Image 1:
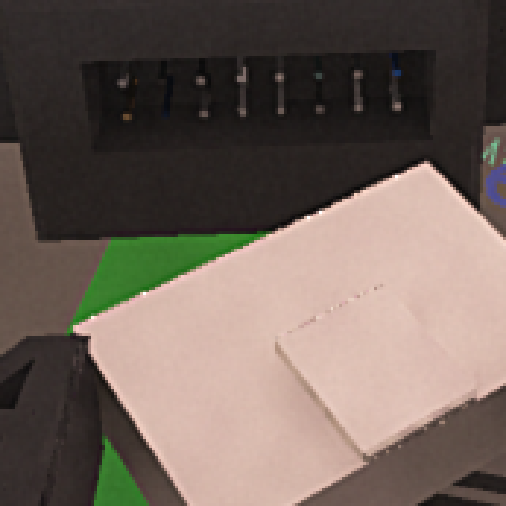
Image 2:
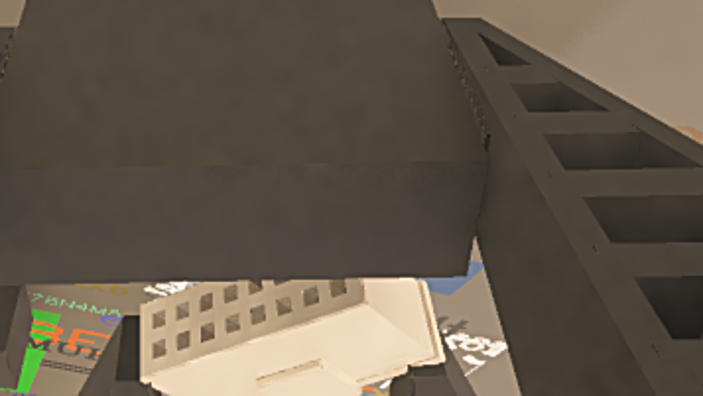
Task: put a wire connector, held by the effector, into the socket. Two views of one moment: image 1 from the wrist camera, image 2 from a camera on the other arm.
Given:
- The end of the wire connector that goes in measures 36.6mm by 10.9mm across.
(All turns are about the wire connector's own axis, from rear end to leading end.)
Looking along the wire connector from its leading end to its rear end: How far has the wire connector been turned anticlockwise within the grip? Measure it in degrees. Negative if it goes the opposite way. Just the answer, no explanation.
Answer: 4
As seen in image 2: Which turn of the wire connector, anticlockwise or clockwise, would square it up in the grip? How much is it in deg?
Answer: 4 degrees clockwise
